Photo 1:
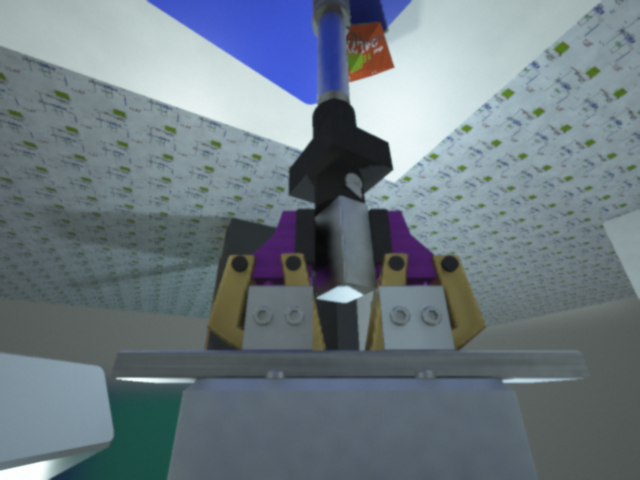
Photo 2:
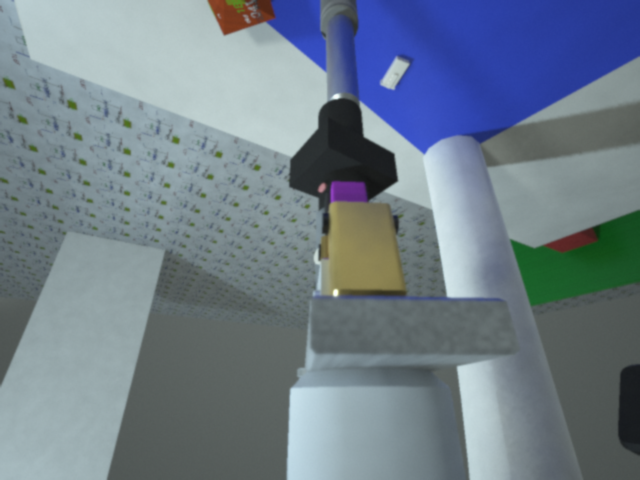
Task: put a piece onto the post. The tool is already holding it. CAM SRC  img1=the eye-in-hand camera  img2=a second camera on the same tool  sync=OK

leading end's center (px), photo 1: (333, 117)
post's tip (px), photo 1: (333, 108)
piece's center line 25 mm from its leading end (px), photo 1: (337, 166)
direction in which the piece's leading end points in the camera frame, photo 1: [-0.03, -0.89, 0.46]
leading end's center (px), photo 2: (340, 116)
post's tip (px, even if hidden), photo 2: (343, 110)
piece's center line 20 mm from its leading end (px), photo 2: (341, 155)
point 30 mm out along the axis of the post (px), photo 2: (346, 169)
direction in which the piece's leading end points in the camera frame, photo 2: [0.00, -0.90, 0.43]
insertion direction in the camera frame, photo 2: [0.00, -0.89, 0.46]
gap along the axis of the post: 3 mm
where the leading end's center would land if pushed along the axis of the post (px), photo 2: (339, 110)
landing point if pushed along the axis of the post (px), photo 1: (333, 111)
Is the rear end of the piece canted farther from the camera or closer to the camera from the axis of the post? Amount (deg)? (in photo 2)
2 degrees farther
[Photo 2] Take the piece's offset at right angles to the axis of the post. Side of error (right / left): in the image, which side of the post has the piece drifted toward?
Left
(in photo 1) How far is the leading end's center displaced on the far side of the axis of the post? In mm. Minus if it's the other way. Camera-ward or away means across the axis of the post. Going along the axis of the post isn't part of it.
+2
